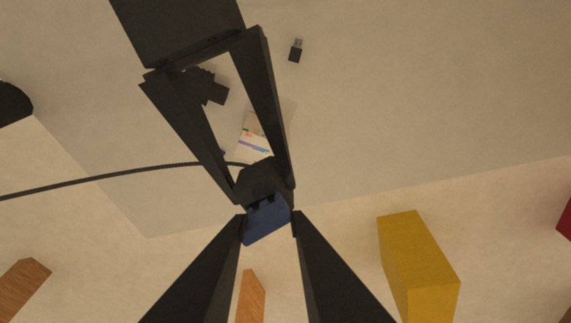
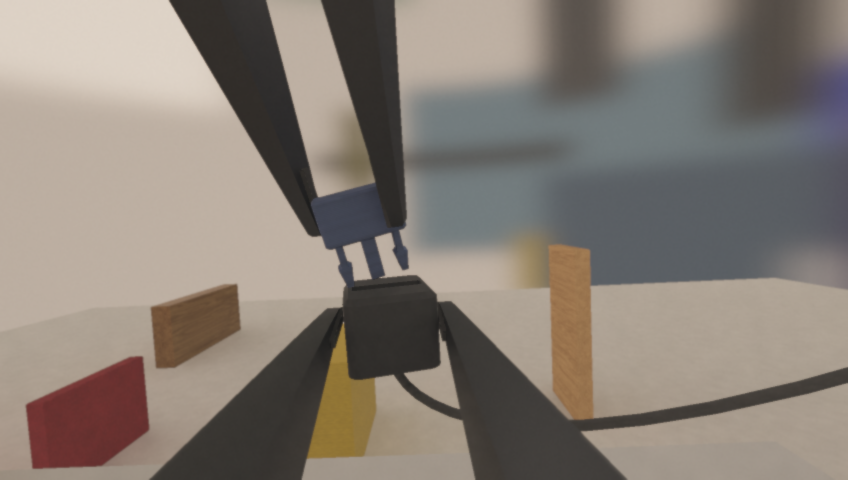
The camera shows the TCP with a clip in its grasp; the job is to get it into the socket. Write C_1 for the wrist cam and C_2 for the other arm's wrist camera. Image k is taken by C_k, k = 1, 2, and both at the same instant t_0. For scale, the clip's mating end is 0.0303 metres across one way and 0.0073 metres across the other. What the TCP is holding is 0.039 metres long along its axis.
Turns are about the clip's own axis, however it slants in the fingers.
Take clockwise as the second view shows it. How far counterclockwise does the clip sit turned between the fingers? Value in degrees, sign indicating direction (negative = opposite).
+28

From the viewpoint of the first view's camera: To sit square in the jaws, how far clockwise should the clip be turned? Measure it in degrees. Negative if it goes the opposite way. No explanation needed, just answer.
+28

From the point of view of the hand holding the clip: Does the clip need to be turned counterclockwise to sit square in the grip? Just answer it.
no

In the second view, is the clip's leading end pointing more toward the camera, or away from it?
away

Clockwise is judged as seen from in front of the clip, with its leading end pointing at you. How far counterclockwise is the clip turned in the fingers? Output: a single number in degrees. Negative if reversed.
-28
